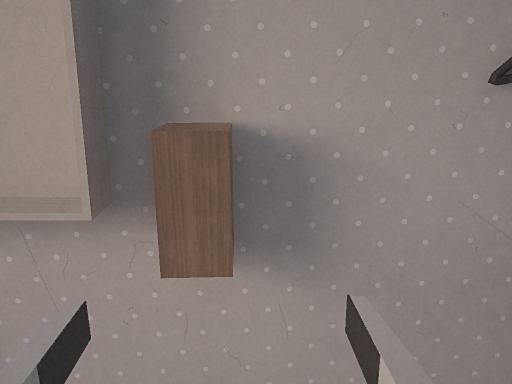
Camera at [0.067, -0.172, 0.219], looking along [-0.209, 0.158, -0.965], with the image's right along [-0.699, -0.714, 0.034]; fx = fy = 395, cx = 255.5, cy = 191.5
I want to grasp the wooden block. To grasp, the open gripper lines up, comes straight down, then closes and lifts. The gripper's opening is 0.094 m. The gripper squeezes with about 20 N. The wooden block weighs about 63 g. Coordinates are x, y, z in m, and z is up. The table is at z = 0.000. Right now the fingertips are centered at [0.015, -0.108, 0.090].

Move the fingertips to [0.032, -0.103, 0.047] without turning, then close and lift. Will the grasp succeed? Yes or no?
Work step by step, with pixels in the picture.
Open fingertips: [88, 249] and [290, 245]
Their height above the table: 0.047 m
Way in: clear.
Between the pads: nothing. They close 0.005 m short of it.
Answer: No

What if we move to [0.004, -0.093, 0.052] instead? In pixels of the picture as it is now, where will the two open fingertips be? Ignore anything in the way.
[116, 308] and [316, 303]

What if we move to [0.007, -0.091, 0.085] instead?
[80, 352] and [322, 345]
